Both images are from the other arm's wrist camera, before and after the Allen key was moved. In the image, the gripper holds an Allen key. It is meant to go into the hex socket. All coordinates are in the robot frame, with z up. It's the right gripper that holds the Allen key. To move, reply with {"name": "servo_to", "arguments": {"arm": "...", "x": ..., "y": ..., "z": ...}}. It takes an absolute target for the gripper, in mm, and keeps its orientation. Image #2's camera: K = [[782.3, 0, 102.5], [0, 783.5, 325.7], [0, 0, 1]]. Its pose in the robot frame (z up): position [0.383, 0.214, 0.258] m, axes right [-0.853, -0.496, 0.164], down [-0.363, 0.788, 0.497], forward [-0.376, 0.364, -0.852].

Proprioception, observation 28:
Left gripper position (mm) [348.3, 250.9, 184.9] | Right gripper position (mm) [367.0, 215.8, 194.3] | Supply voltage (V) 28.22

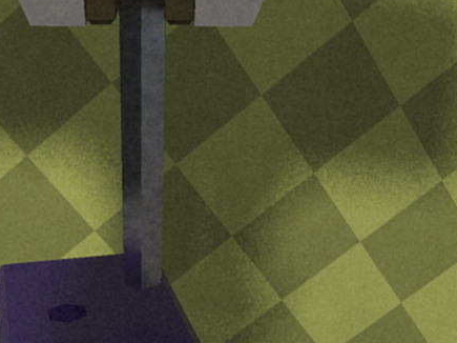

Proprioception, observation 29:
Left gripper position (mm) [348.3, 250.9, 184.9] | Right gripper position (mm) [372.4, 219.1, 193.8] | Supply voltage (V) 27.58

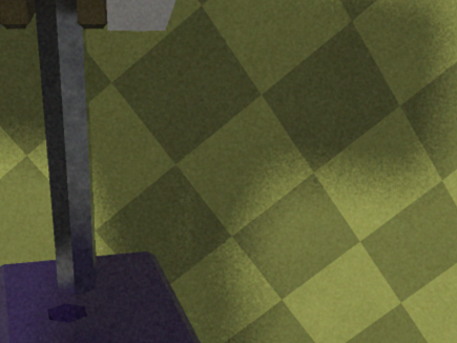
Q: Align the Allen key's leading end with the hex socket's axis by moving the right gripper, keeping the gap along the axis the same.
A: {"name": "servo_to", "arguments": {"arm": "right", "x": 373.4, "y": 219.7, "z": 192.9}}
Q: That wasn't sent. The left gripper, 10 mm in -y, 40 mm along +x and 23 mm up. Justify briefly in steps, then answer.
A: Now at [348.3, 250.9, 184.9]
Move by [40.0, -10.0, 23.0]
x: 348.3 + 40.0 = 388.3
y: 250.9 - 10.0 = 240.9
z: 184.9 + 23.0 = 207.9
Final answer: {"name": "servo_to", "arguments": {"arm": "left", "x": 388.3, "y": 240.9, "z": 207.9}}
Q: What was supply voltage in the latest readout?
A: 27.58 V
